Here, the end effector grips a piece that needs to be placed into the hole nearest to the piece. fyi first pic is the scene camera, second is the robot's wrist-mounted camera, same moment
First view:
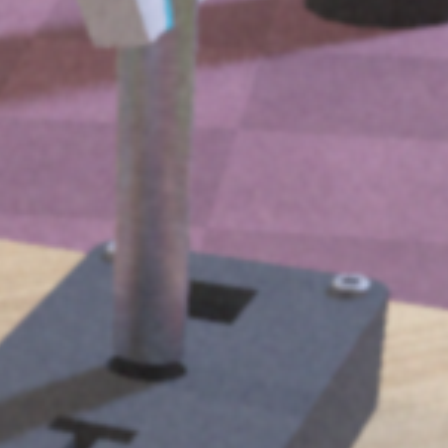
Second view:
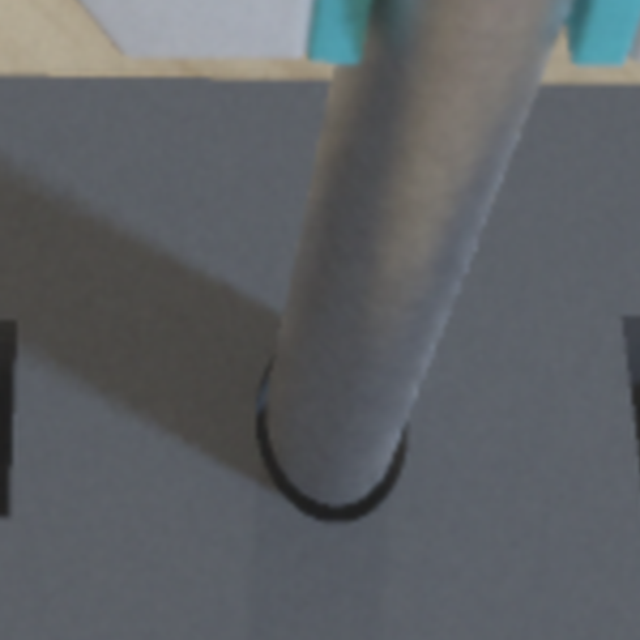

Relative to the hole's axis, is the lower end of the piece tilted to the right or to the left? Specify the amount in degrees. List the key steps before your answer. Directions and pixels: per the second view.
Lower end at (331, 414)
30 mm back along its center line: (400, 180)
If it were straight, that would be at (402, 186)
The difference has a component of 3.2 px to the left
At about 23.76 px/mm, that's 3.2 / 23.76 = 0.1 mm
Its rear end leans asin(0.1 / 30) = 0° that way
So: 0°
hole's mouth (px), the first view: (146, 367)
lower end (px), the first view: (149, 351)
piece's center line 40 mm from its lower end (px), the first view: (156, 63)
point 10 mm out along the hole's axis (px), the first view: (148, 300)
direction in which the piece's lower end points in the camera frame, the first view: [0.03, 0.84, 0.54]
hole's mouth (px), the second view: (331, 421)
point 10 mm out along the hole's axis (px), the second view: (350, 360)
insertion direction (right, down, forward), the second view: [-0.01, 0.50, 0.86]
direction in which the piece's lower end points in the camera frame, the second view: [0.00, 0.51, 0.86]
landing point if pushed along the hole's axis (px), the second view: (327, 428)
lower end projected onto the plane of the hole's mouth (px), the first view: (148, 368)
